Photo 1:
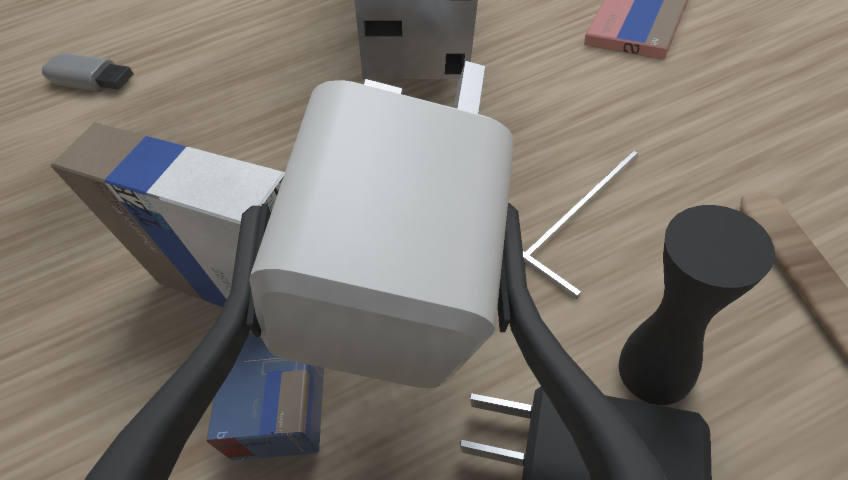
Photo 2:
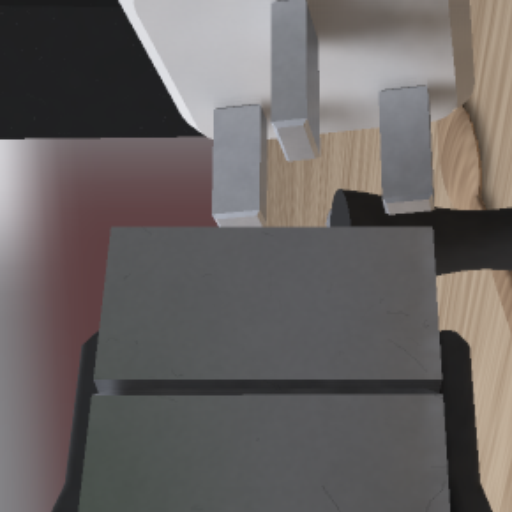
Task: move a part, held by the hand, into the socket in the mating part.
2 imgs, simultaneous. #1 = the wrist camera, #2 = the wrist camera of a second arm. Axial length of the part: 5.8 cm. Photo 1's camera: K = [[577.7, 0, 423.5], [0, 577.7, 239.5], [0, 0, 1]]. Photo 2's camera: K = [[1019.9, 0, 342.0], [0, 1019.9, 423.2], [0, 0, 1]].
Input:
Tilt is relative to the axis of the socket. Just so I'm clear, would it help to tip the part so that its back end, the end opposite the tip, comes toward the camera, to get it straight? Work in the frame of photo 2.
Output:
No

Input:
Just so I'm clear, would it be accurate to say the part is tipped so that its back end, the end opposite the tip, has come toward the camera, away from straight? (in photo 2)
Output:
Yes

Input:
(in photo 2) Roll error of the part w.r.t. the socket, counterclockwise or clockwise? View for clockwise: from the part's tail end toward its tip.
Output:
Clockwise

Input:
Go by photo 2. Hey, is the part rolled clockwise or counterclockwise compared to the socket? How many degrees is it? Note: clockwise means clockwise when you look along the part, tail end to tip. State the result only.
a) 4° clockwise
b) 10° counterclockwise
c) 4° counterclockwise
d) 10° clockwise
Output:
d

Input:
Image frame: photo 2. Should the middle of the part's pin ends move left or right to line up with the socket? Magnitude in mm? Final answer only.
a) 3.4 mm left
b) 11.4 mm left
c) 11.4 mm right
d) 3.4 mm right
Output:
a

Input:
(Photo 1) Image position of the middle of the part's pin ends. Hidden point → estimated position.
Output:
(416, 97)

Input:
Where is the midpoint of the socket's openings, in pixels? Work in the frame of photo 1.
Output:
(416, 28)

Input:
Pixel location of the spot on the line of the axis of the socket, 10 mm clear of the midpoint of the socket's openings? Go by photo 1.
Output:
(416, 60)

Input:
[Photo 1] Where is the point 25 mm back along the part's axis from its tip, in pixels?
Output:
(396, 190)

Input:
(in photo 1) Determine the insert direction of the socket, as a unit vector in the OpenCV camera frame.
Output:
[-0.02, -0.88, 0.48]

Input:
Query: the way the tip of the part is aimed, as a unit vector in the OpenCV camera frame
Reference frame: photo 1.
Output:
[0.16, -0.86, 0.48]

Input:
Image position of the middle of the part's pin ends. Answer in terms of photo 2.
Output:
(309, 177)

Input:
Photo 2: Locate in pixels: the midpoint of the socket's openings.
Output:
(278, 301)

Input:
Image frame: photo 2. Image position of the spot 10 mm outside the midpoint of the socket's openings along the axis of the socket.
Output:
(279, 229)

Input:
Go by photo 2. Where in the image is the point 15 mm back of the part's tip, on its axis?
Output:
(308, 69)

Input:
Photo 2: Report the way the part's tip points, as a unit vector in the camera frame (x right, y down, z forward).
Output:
[0.02, 0.96, -0.28]

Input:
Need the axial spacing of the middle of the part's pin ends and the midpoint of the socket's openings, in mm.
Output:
17.5

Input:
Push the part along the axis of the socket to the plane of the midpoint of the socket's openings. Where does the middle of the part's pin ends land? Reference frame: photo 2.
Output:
(308, 300)

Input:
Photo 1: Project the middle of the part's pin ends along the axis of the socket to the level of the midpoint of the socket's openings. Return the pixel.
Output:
(415, 39)
